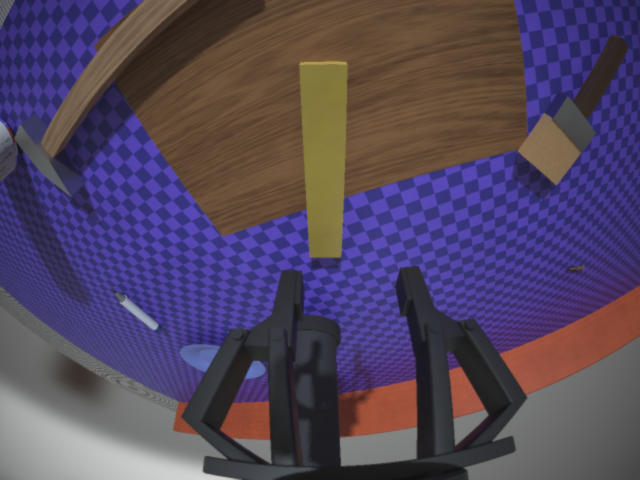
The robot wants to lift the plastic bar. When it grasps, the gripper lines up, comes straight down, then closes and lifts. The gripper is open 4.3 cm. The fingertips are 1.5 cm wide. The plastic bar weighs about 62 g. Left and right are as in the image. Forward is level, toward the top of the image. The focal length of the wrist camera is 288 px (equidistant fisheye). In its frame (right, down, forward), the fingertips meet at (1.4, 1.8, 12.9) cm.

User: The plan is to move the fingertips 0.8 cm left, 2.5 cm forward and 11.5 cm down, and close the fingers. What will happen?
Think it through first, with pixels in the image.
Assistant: Open fingertips: (298, 130) and (358, 128)
Their height above the table: 0.9 cm
Way in: clear.
The fingers overlap it by 0.4 cm from their tips.
Width at the pads: 3.1 cm
Once gripped, the pads press on it head-on.
Weight: about 62 g
Center of mass: (324, 175), 4.0 cm horizontally from the middle of where it's gripped
The pads can hold that.
Answer: It's held firmly, and lifts cleanly.

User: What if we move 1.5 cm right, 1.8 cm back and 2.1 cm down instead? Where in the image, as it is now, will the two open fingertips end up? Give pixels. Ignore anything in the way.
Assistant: (334, 271) and (410, 268)

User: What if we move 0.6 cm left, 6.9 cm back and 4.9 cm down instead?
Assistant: (301, 287) and (359, 285)

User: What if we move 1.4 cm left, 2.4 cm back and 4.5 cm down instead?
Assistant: (286, 248) and (355, 246)

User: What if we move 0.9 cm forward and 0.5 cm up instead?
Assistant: (302, 275) and (403, 272)

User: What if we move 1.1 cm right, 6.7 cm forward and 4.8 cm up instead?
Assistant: (339, 253) and (542, 245)

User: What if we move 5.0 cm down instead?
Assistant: (307, 212) and (381, 211)

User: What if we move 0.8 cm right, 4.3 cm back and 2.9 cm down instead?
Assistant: (320, 286) and (387, 284)

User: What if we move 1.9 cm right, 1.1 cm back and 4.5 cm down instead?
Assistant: (338, 232) and (409, 230)
